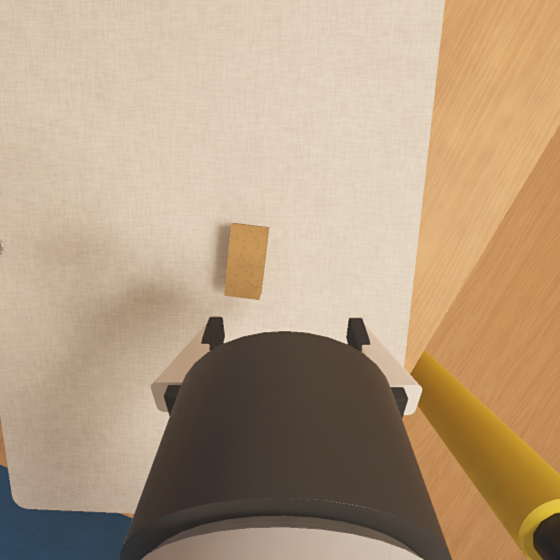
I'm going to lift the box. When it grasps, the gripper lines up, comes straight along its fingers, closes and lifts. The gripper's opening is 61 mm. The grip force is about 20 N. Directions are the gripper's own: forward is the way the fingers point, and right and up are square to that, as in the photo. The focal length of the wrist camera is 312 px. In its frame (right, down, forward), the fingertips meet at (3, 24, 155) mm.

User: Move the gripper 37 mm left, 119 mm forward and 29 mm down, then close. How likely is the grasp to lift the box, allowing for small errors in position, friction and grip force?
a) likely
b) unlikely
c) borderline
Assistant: c

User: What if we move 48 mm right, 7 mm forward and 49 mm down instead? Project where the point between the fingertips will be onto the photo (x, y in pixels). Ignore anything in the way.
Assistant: (366, 385)

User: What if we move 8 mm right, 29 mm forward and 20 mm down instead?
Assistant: (298, 322)
